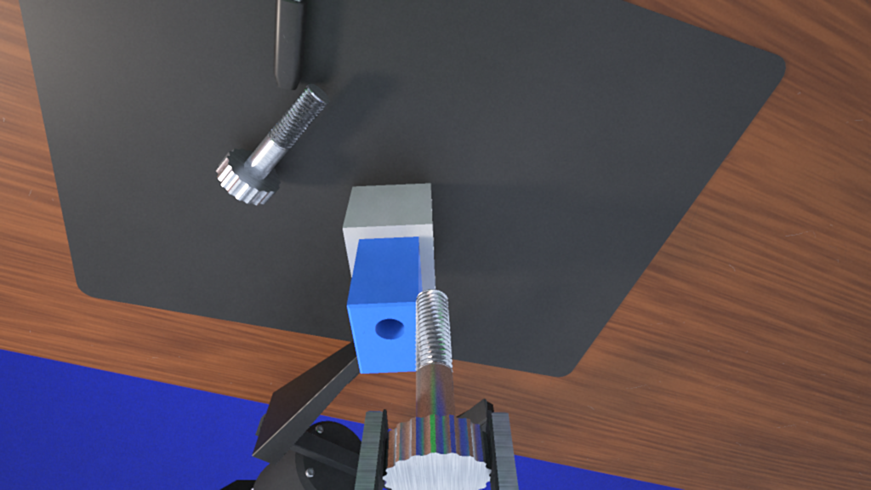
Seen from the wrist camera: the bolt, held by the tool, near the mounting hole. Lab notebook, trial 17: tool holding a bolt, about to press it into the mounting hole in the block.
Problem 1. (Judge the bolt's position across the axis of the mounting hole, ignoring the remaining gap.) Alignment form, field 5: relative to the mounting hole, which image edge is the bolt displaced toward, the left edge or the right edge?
Right edge
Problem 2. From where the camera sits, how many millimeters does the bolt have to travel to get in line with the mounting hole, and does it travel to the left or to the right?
16.1 mm, to the left
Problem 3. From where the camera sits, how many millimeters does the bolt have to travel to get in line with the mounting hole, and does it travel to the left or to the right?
16.1 mm, to the left
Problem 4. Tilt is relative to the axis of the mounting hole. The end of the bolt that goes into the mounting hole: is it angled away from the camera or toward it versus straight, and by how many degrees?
Toward the camera, 4°
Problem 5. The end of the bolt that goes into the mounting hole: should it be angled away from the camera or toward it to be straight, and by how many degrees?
Away from the camera, 4°
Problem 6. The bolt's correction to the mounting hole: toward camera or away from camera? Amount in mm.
Away from camera, 27.4 mm.
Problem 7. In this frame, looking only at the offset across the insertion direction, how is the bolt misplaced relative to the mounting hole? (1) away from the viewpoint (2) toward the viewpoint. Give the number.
2
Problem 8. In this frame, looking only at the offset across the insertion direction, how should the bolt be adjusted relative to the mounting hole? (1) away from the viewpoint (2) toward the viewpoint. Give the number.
1
